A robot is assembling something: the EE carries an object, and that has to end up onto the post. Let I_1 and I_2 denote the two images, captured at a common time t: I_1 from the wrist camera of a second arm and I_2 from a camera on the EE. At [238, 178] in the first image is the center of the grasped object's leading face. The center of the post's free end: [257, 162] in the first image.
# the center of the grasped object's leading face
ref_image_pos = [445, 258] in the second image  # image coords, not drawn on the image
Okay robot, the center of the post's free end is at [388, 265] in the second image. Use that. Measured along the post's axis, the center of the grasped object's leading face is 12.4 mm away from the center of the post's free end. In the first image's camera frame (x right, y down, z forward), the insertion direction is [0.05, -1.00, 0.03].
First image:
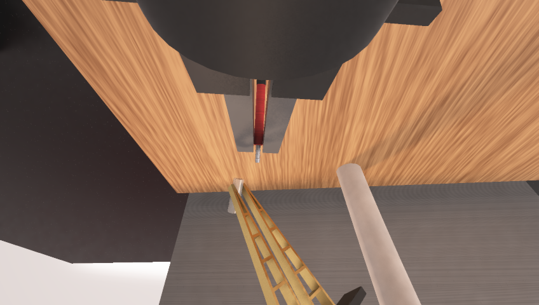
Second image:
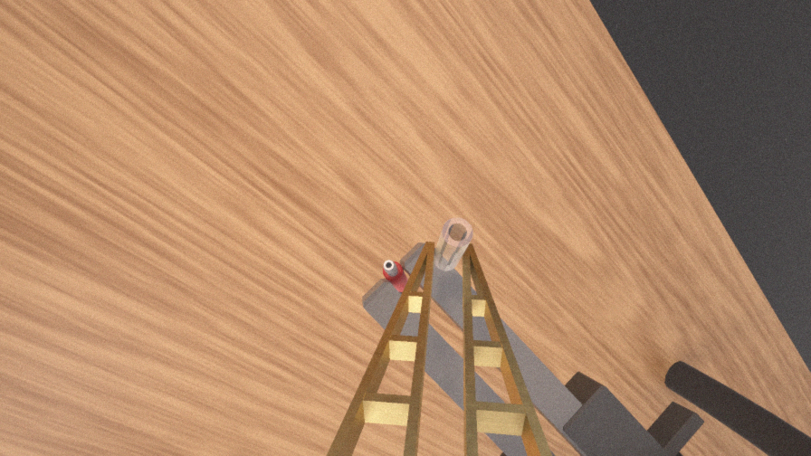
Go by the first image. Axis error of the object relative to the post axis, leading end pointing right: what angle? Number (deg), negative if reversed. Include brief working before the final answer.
Leading end at [238, 178]
20 mm back along its center line: [234, 204]
If it were straight, that would be at [237, 205]
The difference has a component of 3.6 px left
At about 1.34 px/mm, that's 3.6 / 1.34 = 2.7 mm
Its back end leans asin(2.7 / 20) = 8° that way, so its leading end points right
Answer: 8
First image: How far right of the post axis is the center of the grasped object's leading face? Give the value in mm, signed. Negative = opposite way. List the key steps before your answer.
Leading end at [238, 178], post at [257, 162]
Gap along the axis ≈ 12.4 mm
Pushed straight on, it lands at [239, 162]
Its miss has a component of 17.7 px left
Scale that way ≈ 1.27 px/mm
Offset = 17.7 / 1.27 = 13.9 mm
Answer: -13.9
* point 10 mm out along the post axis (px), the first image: [256, 174]
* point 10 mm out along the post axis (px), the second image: [385, 260]
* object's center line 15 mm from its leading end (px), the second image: [452, 244]
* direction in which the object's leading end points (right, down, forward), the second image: [-0.03, 0.33, 0.94]
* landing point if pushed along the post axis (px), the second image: [444, 264]
